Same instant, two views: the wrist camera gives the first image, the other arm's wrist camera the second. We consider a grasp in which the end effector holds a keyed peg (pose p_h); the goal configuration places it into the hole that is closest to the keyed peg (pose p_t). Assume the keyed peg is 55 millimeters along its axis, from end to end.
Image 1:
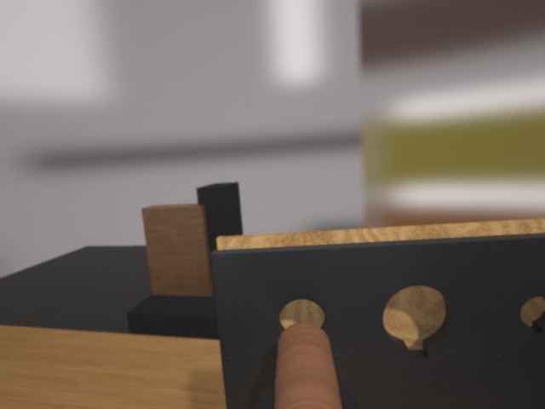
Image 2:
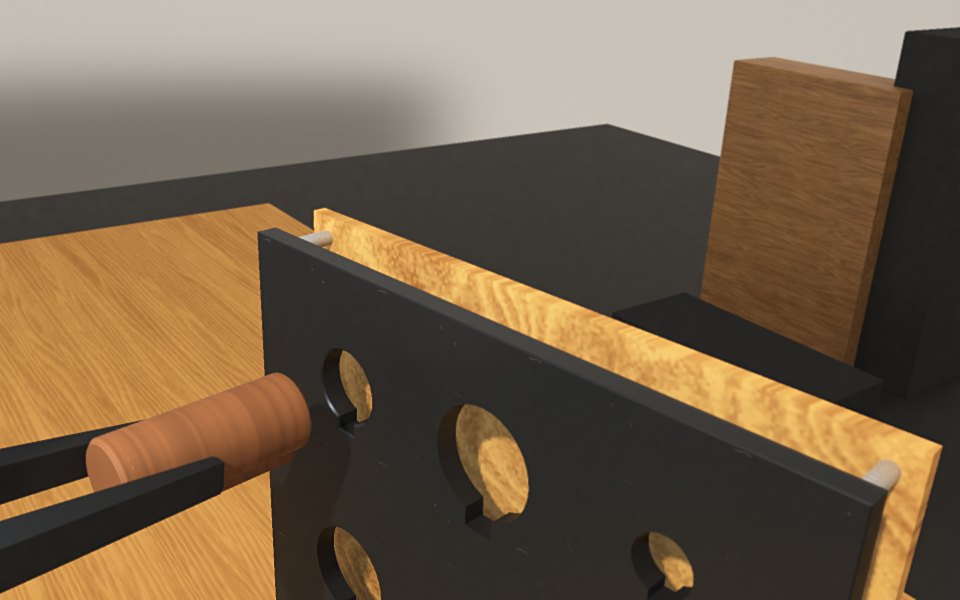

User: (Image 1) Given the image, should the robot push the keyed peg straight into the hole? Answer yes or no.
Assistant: Yes. It's lined up and straight, so guide it straight in.
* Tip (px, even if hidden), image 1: (303,344)
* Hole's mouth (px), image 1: (302,322)
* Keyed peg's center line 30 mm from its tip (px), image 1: (306,394)
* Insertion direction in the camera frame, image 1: [0.06, -0.15, 0.99]
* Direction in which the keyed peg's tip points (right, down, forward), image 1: [0.06, -0.16, 0.99]
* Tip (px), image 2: (290,409)
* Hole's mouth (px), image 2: (345,387)
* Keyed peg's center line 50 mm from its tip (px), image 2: (124,475)
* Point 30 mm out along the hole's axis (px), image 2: (260,421)
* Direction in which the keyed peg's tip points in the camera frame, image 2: [0.69, -0.25, 0.67]
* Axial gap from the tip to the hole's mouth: 19.9 mm
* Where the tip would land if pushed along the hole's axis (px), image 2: (345,387)
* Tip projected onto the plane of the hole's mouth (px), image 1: (302,321)
